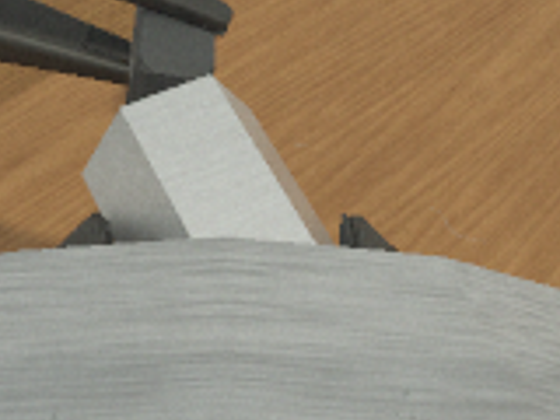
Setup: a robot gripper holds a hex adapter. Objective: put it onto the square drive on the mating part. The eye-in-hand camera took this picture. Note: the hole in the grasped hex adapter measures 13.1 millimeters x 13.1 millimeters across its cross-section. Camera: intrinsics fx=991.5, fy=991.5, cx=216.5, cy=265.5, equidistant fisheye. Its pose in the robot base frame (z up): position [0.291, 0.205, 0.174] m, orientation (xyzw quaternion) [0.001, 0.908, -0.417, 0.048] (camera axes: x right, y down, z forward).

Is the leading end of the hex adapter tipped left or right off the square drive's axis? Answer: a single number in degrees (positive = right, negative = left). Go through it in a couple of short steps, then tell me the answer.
Leading end at (166, 139)
10 mm back along its center line: (194, 188)
If it were straight, that would be at (163, 188)
The difference has a component of 31.0 px right
At about 6.68 px/mm, that's 31.0 / 6.68 = 4.6 mm
Its rear end leans asin(4.6 / 10) = 27° that way, so its leading end points left
=> -27
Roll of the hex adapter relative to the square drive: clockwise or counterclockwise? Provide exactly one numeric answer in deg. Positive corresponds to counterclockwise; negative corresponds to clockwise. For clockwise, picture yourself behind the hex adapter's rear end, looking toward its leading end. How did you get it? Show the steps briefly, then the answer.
Across its leading end, its midline runs from (86, 170) to (244, 109)
Matched to the square drive, that would run from (86, 157) to (241, 122)
So it's rolled about 14° counterclockwise
=> 14
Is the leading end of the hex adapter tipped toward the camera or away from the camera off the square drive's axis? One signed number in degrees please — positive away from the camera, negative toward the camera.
-5
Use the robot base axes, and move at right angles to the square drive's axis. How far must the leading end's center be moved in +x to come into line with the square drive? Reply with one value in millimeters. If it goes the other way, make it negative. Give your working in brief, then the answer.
Move right ≈ -0.1 mm, along [-0.98, -0.04, -0.17]
Move away from the camera ≈ 0.1 mm, along [0.18, -0.25, -0.95]
x: -0.1 × -0.98 + 0.1 × 0.18 = 0.1 mm
=> 0.1
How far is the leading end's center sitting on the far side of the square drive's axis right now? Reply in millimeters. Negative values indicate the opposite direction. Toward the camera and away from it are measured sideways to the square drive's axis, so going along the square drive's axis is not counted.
-0.1
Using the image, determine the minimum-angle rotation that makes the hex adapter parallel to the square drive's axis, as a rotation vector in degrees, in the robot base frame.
[9, -7, -26]
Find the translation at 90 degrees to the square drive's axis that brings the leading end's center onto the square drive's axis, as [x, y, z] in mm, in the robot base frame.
[0.1, 0.0, -0.1]
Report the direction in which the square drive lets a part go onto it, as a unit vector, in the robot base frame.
[0.00, -0.97, 0.25]
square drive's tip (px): (168, 94)
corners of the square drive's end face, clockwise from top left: (143, 66), (207, 78), (193, 121), (131, 110)
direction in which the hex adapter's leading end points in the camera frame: [-0.44, -0.80, 0.41]
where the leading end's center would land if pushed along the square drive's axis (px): (169, 94)
